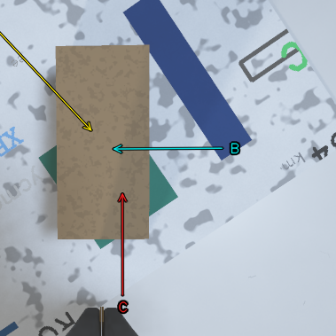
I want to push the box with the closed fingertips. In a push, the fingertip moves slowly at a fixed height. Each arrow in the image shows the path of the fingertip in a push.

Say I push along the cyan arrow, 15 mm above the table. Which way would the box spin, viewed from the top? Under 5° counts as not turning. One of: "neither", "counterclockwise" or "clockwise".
neither
